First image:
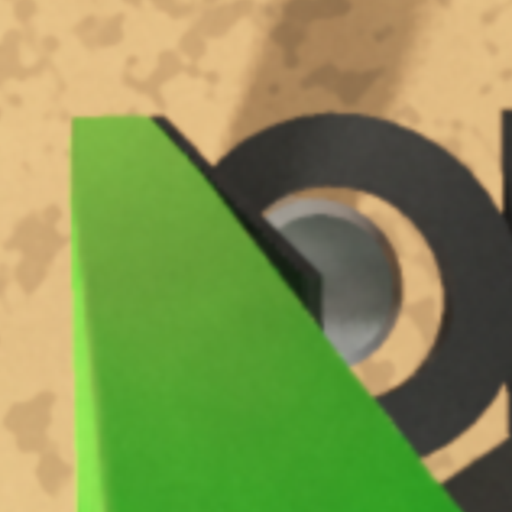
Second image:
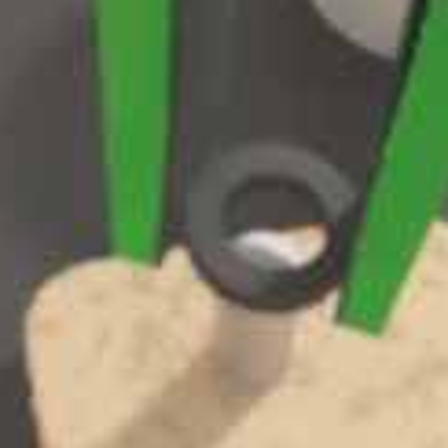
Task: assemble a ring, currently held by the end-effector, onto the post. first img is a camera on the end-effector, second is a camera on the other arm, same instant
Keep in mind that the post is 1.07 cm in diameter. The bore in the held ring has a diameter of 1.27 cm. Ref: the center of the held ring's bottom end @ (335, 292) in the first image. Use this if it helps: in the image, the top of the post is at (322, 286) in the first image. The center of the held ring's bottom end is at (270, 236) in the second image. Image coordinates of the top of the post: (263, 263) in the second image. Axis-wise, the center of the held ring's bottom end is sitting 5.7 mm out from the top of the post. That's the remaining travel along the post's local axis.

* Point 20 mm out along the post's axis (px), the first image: (399, 307)
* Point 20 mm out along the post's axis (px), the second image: (276, 161)
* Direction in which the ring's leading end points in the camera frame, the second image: [-0.08, 0.51, 0.86]
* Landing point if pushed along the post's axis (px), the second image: (266, 263)
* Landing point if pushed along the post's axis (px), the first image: (316, 287)
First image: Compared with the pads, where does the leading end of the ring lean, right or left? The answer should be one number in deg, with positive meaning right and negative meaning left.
4
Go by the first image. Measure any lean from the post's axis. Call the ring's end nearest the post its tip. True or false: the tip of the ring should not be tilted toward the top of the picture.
False
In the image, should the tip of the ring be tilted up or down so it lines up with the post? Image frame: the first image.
up
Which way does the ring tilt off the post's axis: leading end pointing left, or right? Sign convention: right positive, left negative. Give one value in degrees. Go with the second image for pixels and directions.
-3
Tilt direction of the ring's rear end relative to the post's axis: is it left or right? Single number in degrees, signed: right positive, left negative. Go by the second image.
3
